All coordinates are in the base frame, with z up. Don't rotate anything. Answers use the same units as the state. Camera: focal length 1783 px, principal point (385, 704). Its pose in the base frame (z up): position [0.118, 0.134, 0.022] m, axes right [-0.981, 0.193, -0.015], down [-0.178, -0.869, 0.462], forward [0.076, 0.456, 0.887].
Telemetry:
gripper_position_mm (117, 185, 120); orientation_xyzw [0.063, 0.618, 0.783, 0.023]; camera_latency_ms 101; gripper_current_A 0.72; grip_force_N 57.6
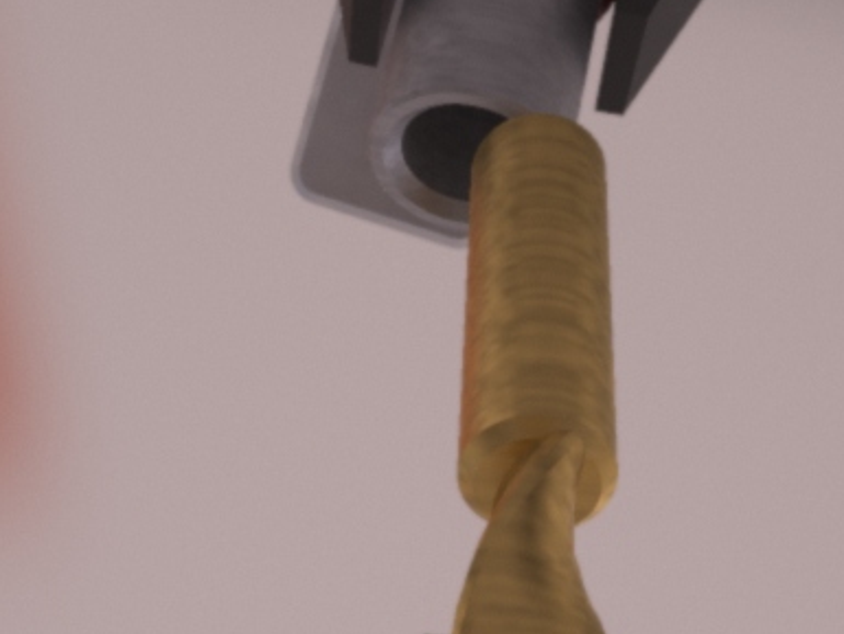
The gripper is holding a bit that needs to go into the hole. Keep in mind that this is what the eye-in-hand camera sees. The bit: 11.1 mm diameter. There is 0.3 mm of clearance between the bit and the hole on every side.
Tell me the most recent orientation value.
[0.063, 0.618, 0.783, 0.023]
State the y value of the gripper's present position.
185 mm
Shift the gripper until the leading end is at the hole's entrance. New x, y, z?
(123, 187, 123)
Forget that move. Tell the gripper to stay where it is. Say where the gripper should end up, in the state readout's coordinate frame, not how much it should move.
(117, 185, 120)
